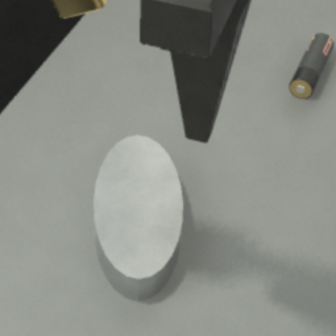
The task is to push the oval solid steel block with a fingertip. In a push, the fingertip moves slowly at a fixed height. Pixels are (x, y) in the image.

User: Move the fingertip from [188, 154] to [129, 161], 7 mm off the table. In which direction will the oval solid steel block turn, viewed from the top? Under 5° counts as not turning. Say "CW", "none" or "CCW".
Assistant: CCW
